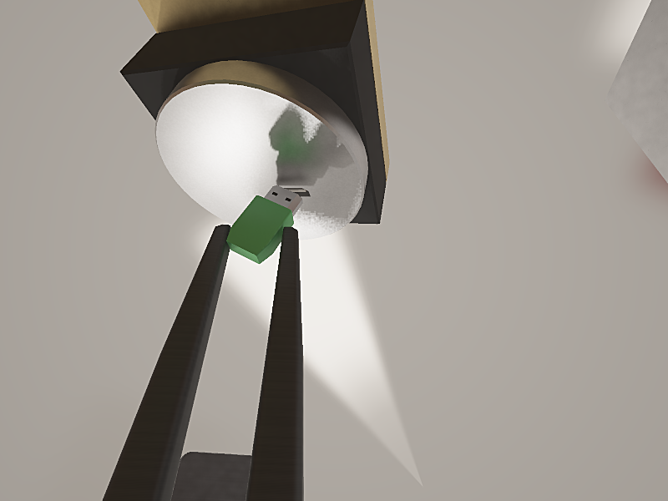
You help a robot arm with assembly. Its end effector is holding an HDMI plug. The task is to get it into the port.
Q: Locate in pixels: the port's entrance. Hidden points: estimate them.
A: [292, 192]
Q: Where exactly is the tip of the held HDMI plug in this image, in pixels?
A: [287, 192]
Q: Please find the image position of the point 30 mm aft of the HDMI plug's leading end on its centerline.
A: [245, 249]
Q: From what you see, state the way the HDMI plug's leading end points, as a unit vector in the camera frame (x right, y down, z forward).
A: [0.47, -0.77, 0.43]
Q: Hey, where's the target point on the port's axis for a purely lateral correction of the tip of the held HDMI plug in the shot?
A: [290, 198]
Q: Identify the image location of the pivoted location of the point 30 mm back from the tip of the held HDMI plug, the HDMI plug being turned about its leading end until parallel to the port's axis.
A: [265, 254]
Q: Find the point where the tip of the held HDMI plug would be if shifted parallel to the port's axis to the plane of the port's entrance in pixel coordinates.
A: [290, 186]
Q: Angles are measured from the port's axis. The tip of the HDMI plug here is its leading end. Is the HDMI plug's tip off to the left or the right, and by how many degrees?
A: The right, 15°
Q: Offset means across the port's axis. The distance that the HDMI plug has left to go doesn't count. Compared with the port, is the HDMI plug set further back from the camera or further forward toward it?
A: Further forward
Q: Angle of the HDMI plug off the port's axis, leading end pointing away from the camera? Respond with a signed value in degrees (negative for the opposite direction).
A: -8
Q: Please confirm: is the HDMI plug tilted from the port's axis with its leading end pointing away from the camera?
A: No
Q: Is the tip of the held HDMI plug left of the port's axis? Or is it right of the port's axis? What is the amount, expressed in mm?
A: Left, 2 mm
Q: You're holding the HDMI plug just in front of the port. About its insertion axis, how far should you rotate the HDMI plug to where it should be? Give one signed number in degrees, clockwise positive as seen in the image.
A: -13°
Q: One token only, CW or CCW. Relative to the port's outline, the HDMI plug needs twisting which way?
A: CCW
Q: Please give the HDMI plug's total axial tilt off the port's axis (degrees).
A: 17 degrees
